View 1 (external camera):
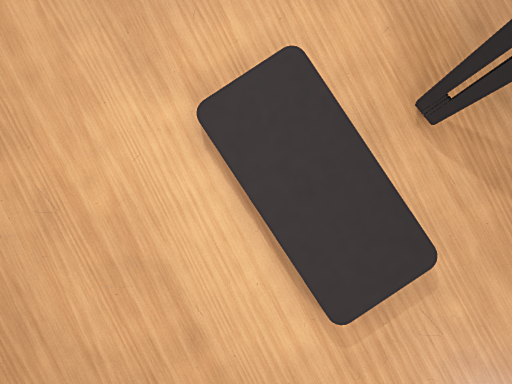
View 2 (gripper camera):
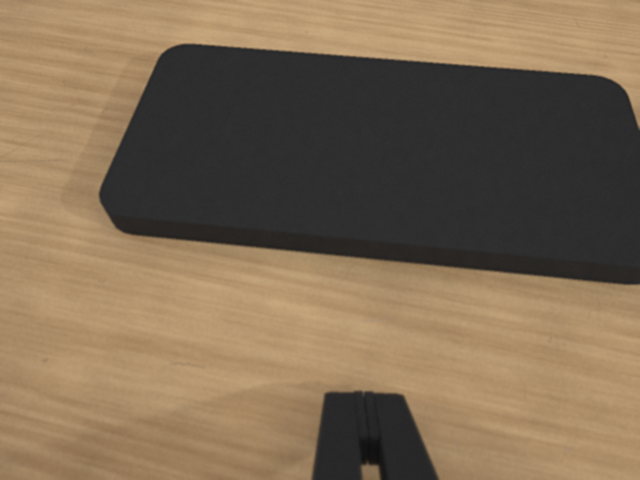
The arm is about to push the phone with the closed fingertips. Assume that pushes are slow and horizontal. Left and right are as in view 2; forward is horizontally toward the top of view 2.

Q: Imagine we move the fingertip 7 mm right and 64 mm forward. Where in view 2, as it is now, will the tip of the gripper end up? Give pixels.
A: (376, 188)

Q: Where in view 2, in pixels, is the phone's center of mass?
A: (381, 148)

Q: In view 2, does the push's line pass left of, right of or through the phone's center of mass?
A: Through it

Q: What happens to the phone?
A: It slides along with almost no turn.

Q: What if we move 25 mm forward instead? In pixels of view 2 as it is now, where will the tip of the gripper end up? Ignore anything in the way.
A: (358, 305)
